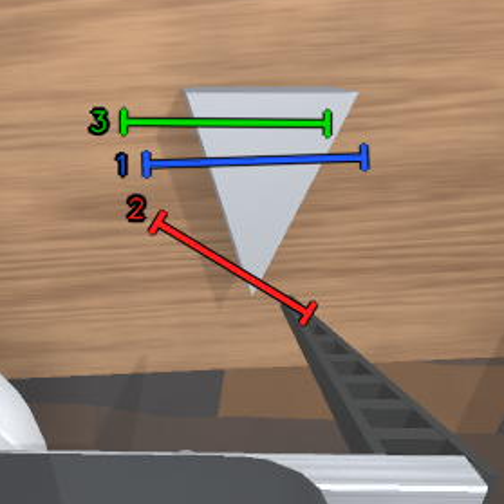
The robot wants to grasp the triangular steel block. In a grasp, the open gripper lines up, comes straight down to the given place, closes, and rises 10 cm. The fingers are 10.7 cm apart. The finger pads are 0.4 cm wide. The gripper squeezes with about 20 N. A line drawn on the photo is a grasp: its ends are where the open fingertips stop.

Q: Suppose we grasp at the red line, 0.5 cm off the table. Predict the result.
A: It slips out of the fingers as they lift.
